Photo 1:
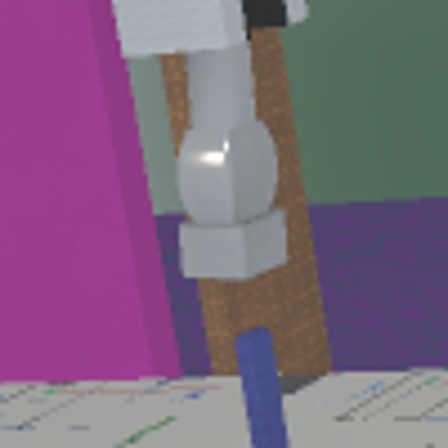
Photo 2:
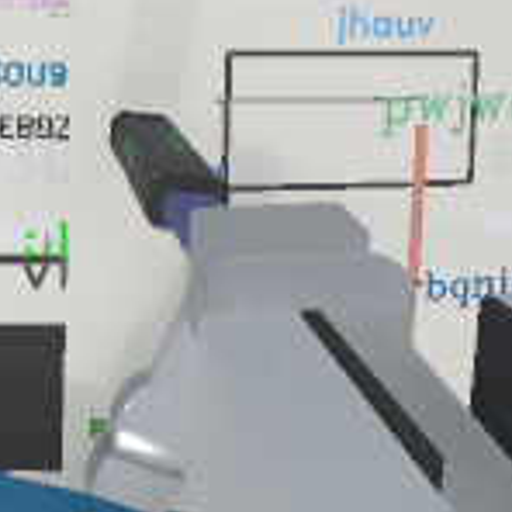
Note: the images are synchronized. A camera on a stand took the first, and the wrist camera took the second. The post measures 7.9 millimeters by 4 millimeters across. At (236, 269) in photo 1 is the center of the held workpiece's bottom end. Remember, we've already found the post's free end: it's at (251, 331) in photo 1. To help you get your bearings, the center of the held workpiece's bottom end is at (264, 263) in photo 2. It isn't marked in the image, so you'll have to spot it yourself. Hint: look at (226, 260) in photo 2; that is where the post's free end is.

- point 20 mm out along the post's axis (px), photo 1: (235, 232)
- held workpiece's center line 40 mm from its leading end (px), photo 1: (219, 66)
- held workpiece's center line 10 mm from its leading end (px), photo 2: (285, 292)
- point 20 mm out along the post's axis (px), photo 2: (256, 304)
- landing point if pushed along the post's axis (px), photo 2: (245, 239)
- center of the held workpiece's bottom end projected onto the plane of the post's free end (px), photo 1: (245, 328)

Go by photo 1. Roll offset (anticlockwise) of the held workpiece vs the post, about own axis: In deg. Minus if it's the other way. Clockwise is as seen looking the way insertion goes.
6

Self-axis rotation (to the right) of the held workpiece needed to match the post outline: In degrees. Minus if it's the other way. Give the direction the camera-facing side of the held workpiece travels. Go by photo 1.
-6

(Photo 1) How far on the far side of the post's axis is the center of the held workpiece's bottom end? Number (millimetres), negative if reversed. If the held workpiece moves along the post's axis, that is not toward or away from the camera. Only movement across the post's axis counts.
3.6

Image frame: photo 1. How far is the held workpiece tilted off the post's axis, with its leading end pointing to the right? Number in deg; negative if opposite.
-5

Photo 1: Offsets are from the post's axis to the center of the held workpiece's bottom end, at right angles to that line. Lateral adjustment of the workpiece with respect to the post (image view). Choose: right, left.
Right

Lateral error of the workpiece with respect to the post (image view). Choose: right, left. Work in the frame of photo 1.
Left

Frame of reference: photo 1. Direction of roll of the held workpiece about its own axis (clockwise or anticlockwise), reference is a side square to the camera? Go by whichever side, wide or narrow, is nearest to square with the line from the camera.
clockwise

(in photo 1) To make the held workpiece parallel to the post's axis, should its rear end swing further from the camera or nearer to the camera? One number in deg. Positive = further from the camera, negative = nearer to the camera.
1
